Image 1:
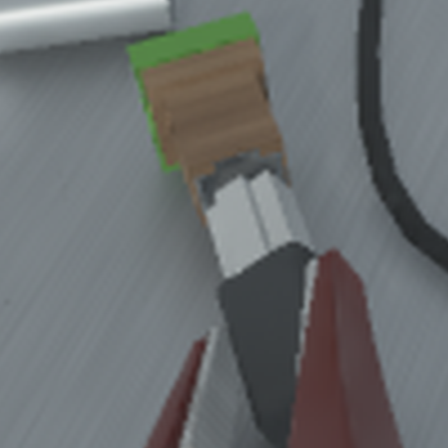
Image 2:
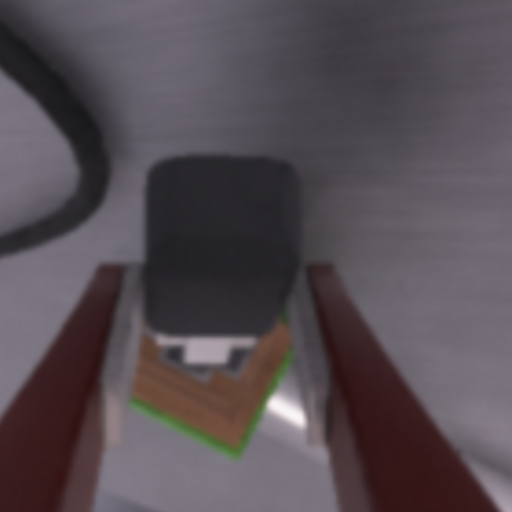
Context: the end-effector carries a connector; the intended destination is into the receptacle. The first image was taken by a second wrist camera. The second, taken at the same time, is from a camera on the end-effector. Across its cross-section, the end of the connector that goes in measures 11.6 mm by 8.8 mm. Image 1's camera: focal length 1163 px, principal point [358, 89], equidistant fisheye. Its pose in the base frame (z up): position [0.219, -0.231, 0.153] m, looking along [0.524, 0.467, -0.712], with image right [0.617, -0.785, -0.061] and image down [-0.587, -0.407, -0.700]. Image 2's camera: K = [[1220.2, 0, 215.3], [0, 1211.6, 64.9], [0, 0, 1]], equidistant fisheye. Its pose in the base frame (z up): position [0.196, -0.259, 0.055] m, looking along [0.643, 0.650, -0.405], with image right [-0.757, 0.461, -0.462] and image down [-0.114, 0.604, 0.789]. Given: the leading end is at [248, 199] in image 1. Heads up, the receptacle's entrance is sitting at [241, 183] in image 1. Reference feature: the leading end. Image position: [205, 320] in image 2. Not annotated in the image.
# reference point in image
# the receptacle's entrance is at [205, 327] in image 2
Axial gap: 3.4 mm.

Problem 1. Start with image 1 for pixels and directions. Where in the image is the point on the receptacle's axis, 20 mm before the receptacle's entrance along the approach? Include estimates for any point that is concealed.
[282, 284]
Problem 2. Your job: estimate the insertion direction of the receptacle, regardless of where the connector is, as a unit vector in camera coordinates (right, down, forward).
[-0.35, -0.65, 0.67]
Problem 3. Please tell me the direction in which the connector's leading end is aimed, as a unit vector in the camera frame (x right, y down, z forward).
[-0.30, -0.68, 0.67]
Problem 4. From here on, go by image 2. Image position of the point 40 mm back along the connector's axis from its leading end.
[225, 210]
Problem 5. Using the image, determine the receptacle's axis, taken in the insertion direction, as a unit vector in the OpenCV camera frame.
[0.00, 0.46, 0.89]
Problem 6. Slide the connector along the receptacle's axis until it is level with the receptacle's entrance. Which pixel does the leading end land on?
[205, 327]
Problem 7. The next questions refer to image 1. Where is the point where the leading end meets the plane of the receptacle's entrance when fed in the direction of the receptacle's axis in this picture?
[241, 183]
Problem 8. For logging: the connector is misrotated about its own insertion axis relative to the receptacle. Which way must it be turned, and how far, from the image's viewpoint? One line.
clockwise 28 degrees
